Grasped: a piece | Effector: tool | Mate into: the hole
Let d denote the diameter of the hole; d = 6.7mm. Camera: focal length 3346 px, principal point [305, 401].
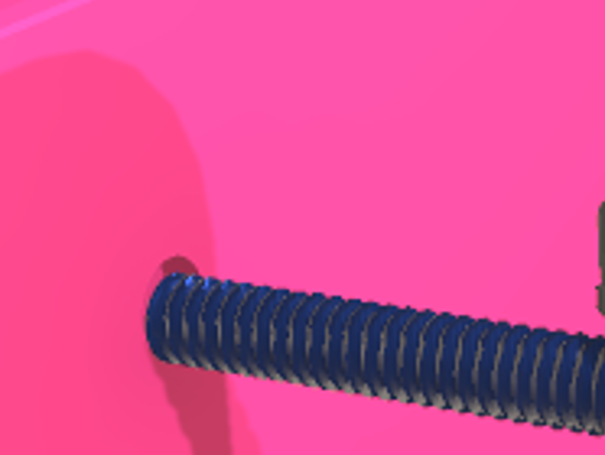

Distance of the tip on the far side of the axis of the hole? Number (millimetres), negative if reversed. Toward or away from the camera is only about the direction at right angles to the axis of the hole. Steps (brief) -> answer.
Tip at [169, 316], hole at [173, 308]
Gap along the axis ≈ 0.2 mm
Pushed straight in, it lands at [167, 316]
Its miss has a component of 4.0 px towards the camera
Scale that way ≈ 9.03 px/mm
Offset = 4.0 / 9.03 = 0.4 mm
=> -0.4
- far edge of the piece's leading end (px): [195, 320]
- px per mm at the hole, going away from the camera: 9.0
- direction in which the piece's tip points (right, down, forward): [-0.83, -0.14, 0.53]
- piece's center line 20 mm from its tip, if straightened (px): [441, 360]
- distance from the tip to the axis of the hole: 0.7 mm
